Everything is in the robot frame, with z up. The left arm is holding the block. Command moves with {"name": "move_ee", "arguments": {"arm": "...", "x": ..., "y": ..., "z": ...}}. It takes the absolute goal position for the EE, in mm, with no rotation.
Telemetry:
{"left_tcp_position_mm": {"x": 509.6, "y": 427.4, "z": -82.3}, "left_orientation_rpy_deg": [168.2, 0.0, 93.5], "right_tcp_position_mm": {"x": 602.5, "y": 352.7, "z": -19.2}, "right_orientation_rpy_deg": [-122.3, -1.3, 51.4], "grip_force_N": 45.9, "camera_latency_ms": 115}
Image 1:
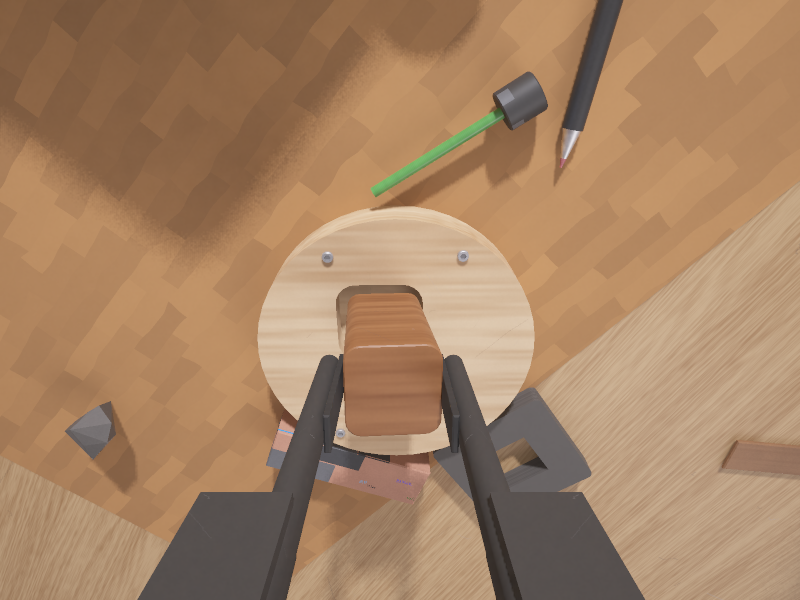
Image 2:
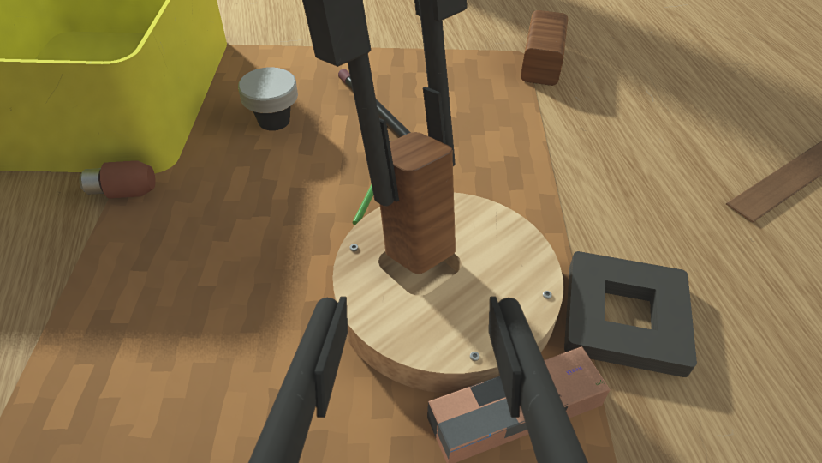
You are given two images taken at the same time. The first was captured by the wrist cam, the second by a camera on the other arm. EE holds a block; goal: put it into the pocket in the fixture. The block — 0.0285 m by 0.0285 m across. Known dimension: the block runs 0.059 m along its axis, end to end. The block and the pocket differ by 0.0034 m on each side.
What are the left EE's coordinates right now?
{"x": 509.6, "y": 427.4, "z": -82.3}

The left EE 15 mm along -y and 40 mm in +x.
{"name": "move_ee", "arguments": {"arm": "left", "x": 549.6, "y": 412.4, "z": -82.3}}
